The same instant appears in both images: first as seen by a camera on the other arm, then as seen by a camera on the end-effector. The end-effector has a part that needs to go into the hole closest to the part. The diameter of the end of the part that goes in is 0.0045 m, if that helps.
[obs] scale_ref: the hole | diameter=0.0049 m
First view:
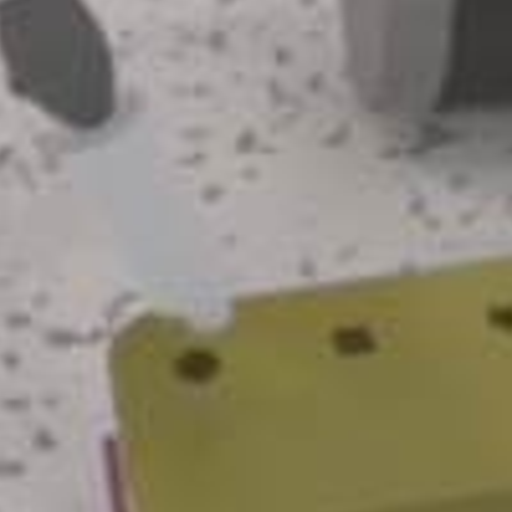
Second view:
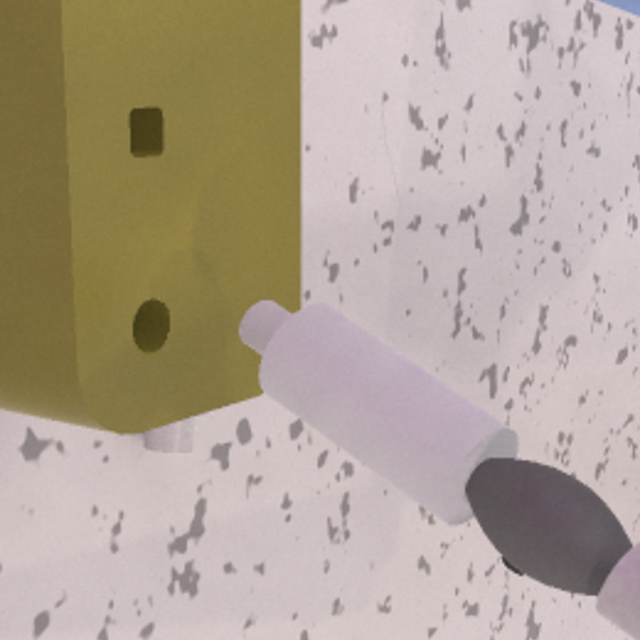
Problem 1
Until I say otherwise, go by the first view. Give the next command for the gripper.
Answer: Tilt the part's tail end 21° right and 3° closer to the camera, pivoting on its tip. Shift the part 1.8 mm left and 2.2 mm farther from the camera. Then guide it straight in.
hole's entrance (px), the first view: [197, 365]
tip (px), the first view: [211, 316]
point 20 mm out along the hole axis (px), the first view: [189, 227]
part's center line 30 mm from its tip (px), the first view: [77, 87]
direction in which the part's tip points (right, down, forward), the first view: [0.41, 0.67, 0.62]
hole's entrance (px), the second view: [152, 326]
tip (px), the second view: [257, 321]
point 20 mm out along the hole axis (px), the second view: [339, 359]
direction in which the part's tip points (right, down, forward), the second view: [-0.79, -0.53, 0.31]
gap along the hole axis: 9.7 mm
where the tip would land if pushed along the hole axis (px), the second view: [170, 306]
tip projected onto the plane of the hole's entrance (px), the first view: [214, 379]
